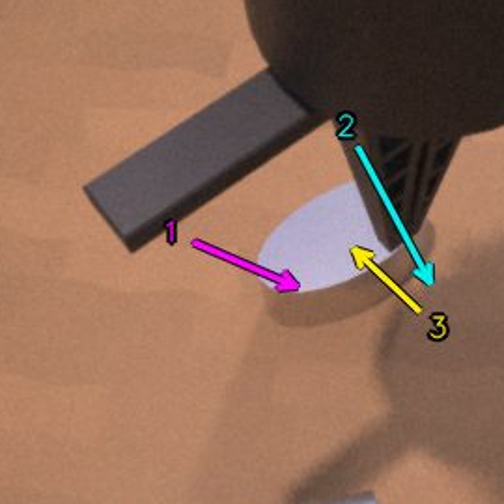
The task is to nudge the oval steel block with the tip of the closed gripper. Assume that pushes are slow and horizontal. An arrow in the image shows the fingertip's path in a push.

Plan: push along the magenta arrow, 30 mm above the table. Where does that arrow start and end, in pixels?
From [195, 242] to [295, 286]

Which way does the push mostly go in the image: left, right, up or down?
right

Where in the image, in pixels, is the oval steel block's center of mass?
[344, 253]

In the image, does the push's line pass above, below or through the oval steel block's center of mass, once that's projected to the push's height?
Below it

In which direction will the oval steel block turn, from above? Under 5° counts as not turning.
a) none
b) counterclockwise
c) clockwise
b
